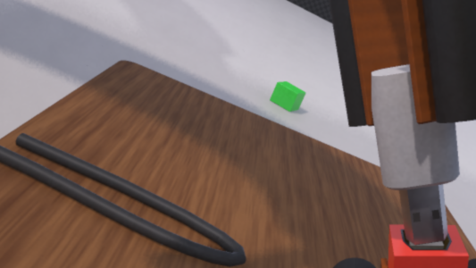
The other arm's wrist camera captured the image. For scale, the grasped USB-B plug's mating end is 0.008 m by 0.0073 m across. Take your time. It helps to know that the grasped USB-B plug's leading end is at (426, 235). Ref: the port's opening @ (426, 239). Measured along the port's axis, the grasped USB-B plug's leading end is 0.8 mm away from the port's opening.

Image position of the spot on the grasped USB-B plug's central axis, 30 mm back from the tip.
(408, 78)
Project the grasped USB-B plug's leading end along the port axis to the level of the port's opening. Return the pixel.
(426, 239)
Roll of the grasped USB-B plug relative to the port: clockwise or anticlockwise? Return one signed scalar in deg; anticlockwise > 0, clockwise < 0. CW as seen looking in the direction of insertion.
0.0
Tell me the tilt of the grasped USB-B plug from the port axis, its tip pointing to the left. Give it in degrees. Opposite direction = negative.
-9.6
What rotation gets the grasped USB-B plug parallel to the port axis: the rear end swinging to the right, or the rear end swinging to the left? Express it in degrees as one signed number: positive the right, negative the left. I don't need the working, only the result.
9.6
